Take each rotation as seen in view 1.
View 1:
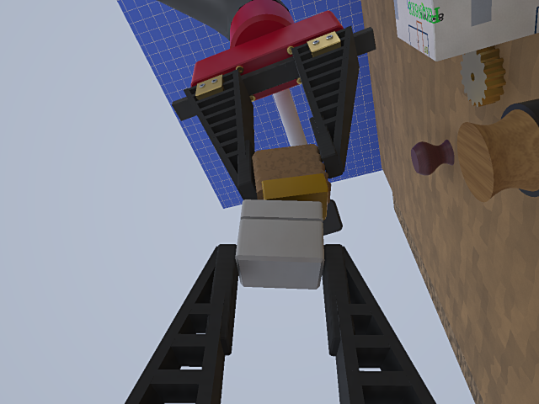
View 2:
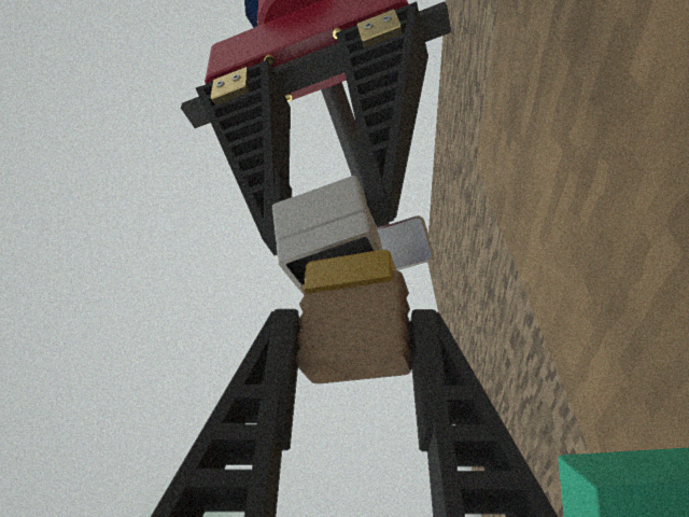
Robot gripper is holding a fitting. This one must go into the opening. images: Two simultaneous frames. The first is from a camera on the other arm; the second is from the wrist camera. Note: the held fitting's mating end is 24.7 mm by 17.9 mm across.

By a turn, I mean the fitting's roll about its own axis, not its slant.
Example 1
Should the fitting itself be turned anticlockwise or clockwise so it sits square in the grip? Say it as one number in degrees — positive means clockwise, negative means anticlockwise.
-16

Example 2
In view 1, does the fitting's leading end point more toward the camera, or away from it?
Toward
